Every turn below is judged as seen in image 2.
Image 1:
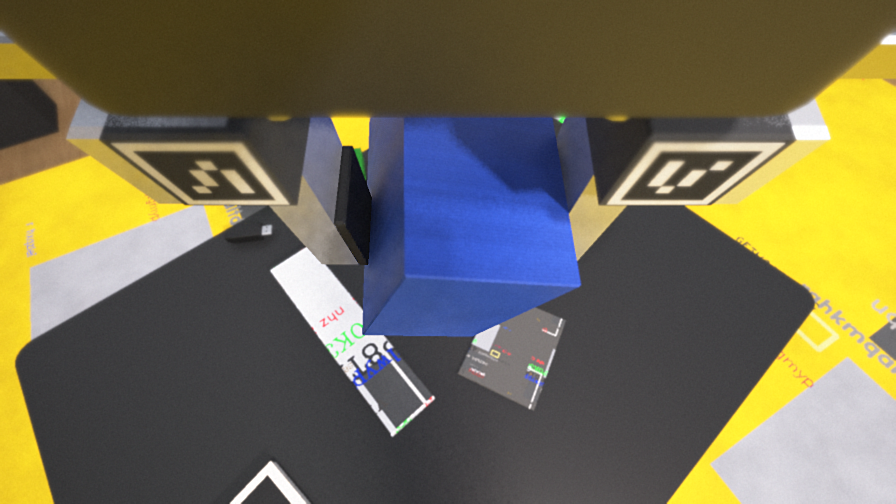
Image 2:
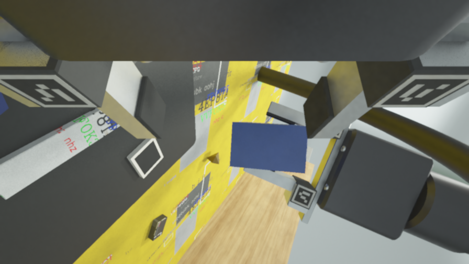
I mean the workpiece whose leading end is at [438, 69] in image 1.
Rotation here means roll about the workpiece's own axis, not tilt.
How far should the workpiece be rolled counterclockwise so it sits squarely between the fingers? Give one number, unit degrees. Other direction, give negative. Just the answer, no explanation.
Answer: -18
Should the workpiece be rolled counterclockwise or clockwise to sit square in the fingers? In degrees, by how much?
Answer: Clockwise, 18 degrees
